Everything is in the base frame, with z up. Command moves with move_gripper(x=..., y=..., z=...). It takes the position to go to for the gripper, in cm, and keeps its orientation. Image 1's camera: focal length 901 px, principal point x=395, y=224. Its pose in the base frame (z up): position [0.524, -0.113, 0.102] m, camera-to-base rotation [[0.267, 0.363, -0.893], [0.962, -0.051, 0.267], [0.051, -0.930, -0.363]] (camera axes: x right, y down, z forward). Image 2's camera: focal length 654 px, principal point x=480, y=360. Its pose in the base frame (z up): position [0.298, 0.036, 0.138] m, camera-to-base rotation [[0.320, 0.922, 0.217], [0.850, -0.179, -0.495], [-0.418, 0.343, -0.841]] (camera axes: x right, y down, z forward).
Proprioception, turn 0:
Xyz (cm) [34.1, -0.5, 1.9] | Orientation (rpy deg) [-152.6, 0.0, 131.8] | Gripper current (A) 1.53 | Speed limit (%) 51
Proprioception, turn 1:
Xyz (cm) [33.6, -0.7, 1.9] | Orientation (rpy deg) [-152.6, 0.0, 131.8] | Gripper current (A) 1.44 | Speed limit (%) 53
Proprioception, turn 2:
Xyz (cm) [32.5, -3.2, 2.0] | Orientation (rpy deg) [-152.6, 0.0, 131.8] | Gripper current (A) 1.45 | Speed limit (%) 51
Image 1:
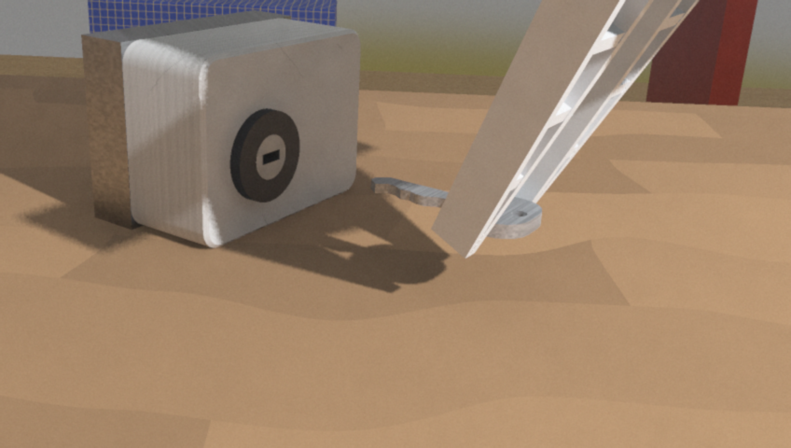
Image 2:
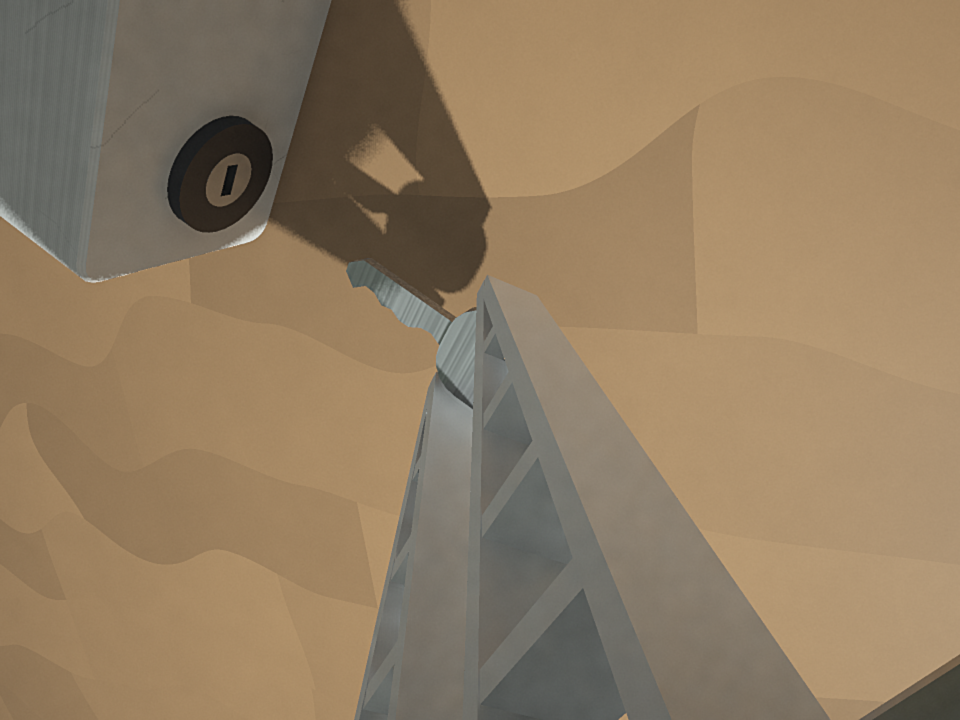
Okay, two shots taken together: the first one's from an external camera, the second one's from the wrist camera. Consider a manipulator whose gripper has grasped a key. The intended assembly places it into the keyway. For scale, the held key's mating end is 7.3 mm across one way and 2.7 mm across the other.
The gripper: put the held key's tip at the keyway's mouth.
move_gripper(x=29.9, y=-5.6, z=2.0)
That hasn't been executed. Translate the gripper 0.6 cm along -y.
move_gripper(x=32.5, y=-3.8, z=2.0)
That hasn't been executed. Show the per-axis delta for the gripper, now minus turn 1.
[-1.1, -2.5, 0.1]
